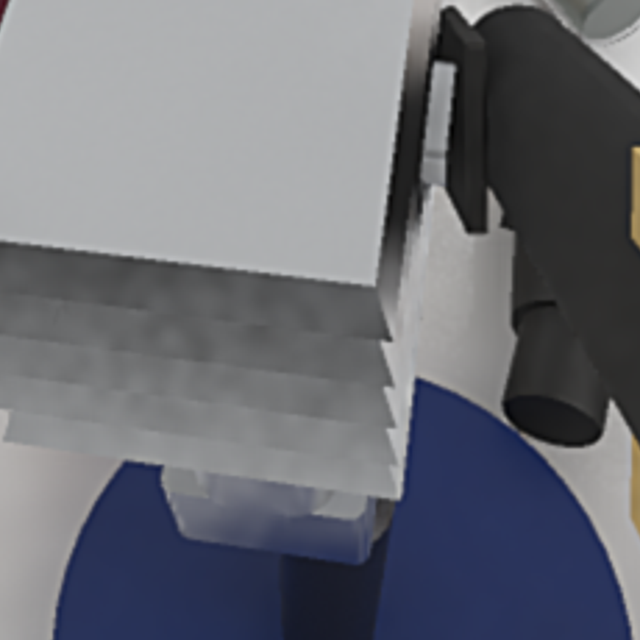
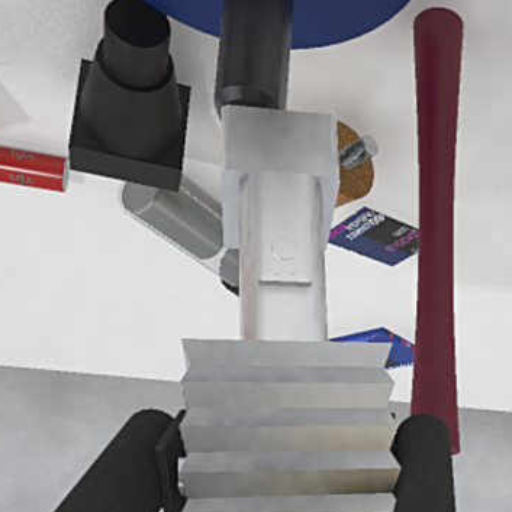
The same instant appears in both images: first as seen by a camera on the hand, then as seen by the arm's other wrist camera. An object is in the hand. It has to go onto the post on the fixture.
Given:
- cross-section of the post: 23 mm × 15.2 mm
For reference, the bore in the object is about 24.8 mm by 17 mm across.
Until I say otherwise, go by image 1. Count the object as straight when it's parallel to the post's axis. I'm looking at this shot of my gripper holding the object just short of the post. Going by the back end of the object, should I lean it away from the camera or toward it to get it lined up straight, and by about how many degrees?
Away from the camera, 3°
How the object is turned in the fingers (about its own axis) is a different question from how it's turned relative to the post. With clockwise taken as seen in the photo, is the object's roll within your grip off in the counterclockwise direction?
No
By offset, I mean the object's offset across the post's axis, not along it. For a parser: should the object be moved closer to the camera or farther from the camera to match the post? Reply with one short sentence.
It should be moved closer to the camera.
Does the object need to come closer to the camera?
Yes.
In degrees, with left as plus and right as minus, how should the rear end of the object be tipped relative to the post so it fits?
-5°
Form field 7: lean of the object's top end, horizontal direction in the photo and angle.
Left, 5°
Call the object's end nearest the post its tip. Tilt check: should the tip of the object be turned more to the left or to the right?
left
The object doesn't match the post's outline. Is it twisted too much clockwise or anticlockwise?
clockwise
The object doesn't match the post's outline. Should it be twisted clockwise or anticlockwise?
anticlockwise
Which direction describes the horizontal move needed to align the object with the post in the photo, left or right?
Right
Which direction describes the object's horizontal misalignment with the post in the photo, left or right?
Left
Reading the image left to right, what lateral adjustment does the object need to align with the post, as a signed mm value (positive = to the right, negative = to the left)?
+7 mm
